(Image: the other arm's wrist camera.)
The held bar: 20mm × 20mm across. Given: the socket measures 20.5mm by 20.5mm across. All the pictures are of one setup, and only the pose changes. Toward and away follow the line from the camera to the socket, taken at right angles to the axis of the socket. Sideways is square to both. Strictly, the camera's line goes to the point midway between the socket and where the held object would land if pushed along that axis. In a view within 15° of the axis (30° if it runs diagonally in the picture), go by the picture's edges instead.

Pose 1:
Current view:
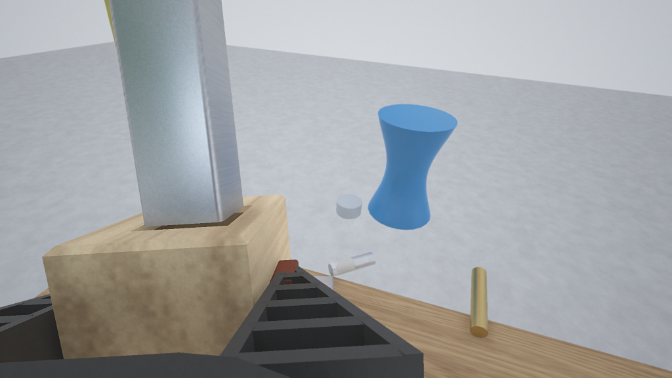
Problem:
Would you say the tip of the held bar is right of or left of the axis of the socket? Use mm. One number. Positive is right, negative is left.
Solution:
0.0
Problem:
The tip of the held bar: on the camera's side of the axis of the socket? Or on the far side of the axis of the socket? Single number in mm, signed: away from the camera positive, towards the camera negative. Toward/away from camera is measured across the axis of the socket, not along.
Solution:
0.0
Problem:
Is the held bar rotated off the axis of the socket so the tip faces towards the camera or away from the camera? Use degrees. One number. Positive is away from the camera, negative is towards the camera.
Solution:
0
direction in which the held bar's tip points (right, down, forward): [0.06, 0.99, 0.16]

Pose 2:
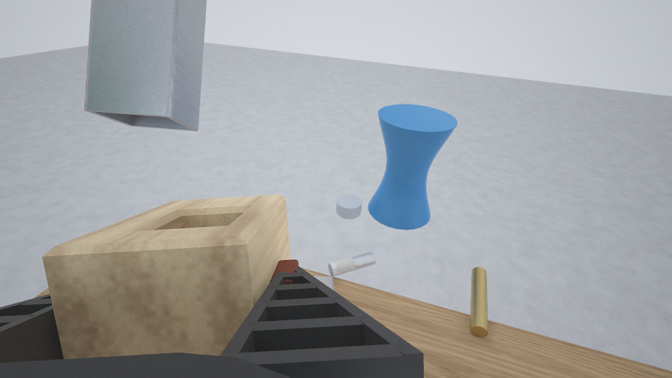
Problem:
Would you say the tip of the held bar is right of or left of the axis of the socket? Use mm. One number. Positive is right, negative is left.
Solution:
-9.2
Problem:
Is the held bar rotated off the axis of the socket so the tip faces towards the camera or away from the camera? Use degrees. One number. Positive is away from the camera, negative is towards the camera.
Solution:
-5
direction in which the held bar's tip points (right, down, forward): [-0.06, 1.00, 0.00]

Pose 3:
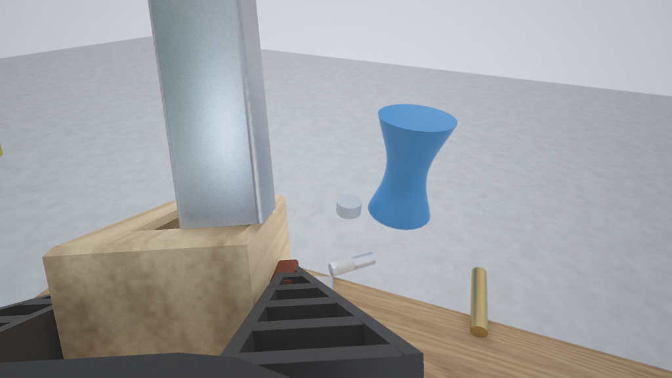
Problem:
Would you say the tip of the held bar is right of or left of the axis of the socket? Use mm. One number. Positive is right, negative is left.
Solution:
8.5
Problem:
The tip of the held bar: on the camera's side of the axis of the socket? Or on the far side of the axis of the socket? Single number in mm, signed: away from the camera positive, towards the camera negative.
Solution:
-7.8
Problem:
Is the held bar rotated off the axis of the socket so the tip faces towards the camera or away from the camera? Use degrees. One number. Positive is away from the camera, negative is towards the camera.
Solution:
-1
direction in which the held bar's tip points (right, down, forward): [0.07, 0.99, 0.14]

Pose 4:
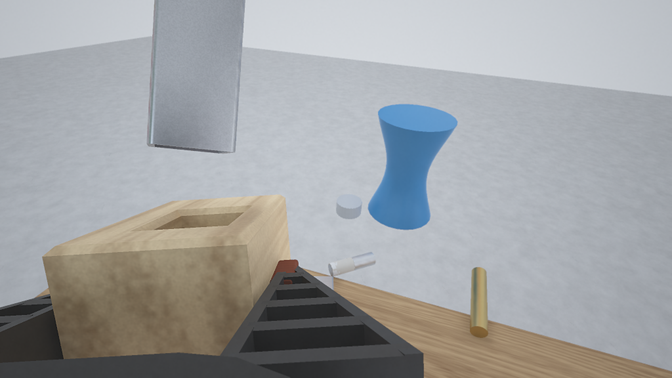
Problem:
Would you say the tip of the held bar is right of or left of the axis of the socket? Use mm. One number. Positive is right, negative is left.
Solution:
0.0
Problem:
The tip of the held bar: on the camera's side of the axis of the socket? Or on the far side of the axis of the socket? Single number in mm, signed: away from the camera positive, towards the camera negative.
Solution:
0.0
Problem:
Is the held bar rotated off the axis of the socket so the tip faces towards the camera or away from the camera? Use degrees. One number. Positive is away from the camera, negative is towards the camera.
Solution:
-3
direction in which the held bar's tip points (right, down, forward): [-0.08, 1.00, 0.04]

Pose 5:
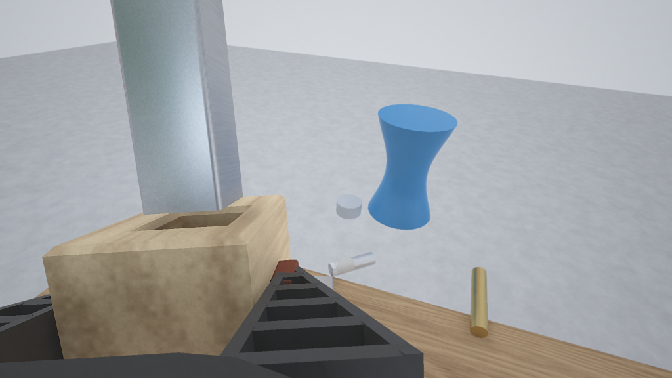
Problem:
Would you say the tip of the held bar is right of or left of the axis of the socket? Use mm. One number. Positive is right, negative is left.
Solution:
0.2
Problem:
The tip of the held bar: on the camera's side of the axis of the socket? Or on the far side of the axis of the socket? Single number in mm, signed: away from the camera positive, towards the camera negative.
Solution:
0.1
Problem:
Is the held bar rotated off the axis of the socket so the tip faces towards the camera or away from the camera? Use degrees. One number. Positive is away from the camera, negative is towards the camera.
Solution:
0
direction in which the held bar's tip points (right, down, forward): [0.06, 0.99, 0.15]

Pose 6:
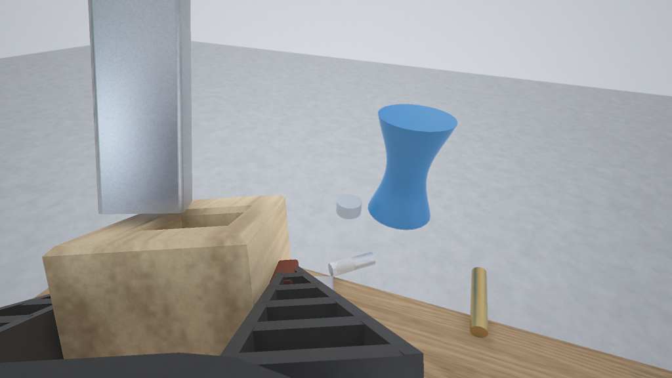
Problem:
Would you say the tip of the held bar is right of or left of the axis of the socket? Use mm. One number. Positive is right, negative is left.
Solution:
-11.7
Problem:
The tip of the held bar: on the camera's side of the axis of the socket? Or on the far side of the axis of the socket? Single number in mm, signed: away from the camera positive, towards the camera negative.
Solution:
11.1
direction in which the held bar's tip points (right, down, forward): [-0.05, 0.99, 0.13]

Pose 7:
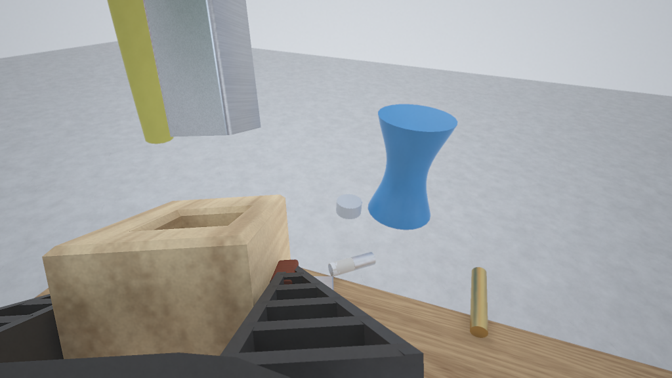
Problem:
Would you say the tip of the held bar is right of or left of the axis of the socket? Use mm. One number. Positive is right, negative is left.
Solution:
8.1
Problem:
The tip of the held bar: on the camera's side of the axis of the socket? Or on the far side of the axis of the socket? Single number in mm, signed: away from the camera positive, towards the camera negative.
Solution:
11.6
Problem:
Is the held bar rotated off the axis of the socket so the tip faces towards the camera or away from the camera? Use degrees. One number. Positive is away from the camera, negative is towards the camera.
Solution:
7
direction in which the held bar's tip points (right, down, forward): [0.05, 0.96, 0.29]

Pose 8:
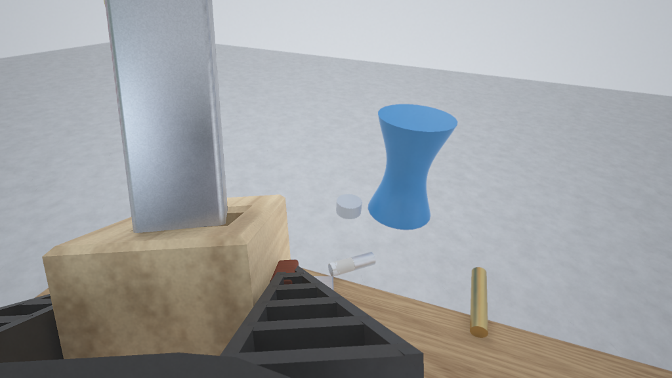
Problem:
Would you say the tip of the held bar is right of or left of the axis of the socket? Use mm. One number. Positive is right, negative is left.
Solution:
-3.1
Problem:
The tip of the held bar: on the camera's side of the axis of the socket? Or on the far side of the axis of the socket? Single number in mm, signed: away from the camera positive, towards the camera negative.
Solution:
-3.9
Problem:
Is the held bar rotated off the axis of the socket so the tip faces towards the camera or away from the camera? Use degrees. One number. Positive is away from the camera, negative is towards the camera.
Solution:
1
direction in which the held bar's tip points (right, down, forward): [0.02, 0.99, 0.16]
